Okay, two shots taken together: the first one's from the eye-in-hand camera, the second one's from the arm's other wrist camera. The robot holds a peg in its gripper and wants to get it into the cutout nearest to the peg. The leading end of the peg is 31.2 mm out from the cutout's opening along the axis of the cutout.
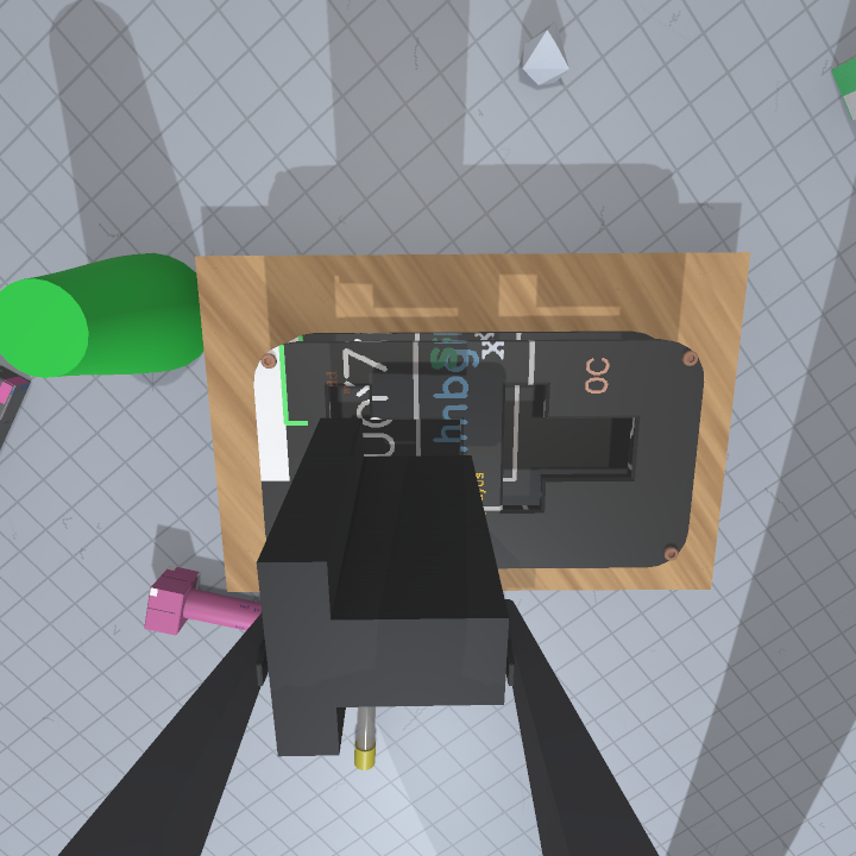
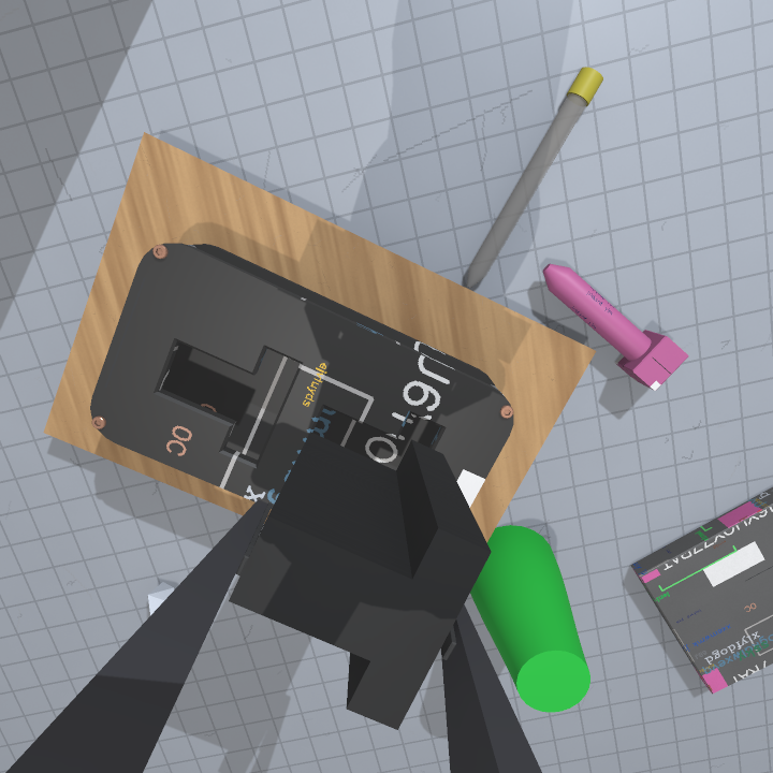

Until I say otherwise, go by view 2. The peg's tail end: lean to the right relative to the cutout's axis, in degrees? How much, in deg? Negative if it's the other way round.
1
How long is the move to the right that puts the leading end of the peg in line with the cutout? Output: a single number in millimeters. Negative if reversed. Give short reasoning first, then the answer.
Tip at [357, 484], cutout at [365, 454]
Gap along the axis ≈ 31.2 mm
Pushed straight in, it lands at [361, 449]
Its miss has a component of 4.6 px to the left
Scale that way ≈ 2.71 px/mm
Offset = 4.6 / 2.71 = 1.7 mm
=> 1.7
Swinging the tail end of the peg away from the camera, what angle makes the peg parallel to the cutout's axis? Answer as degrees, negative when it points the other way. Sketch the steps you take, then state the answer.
Tip at [357, 484]
50 mm back along its center line: [351, 555]
If it were straight, that would be at [345, 576]
The difference has a component of 21.1 px nearer to the camera
At about 3.98 px/mm, that's 21.1 / 3.98 = 5.3 mm
Its tail end leans asin(5.3 / 50) = 6° that way, so its tip points further from the camera
=> 6
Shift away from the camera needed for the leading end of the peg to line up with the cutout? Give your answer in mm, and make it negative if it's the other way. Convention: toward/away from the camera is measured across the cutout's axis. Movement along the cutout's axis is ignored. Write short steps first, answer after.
View 2: tip at [357, 484], cutout at [365, 454]
View 1: tip at [397, 486], cutout at [395, 450]
Let g be the gap along the axis, d the offset away from view 2's camera, and s the offset to the right in view 2
s ≈ -1.7 mm
In view 2 it looks 9.4 mm out along the axis: 0.36 g + 0.93 d + 0.01 s = 9.4
In view 1 it looks 9.7 mm out along the axis: 0.28 g - 0.83 d + 0.48 s = 9.7
Solving: g = 31.5 mm, d = -2.1 mm
=> 2.1
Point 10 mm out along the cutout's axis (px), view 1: [393, 459]
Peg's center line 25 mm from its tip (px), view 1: [395, 531]
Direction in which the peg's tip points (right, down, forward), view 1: [-0.02, -0.34, 0.94]
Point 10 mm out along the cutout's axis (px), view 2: [364, 465]
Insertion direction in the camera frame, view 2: [0.00, -0.24, 0.97]
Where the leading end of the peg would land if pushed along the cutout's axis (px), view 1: [402, 454]
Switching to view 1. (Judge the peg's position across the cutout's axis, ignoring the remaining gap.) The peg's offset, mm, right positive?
2.4 mm
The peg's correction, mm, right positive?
-2.4 mm
